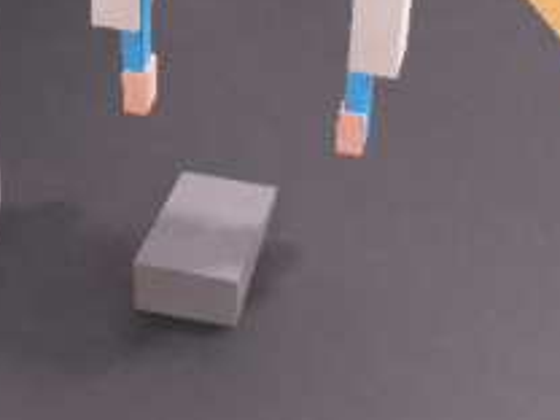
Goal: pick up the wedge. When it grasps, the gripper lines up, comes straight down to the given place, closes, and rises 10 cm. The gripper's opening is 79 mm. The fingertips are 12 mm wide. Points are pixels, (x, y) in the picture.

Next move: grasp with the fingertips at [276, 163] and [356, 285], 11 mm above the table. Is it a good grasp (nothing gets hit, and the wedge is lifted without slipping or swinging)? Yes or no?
No
